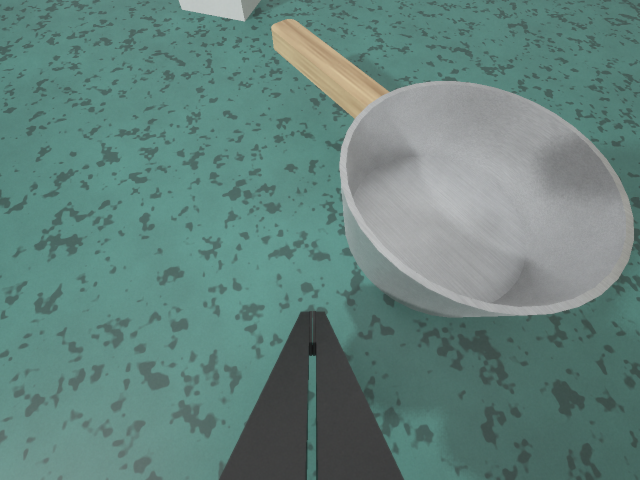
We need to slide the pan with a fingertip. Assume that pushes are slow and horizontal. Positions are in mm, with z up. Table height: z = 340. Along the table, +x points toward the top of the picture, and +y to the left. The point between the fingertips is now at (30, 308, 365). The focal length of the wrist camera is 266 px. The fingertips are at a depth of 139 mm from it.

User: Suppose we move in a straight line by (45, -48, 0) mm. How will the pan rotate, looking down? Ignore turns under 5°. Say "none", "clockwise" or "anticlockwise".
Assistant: none
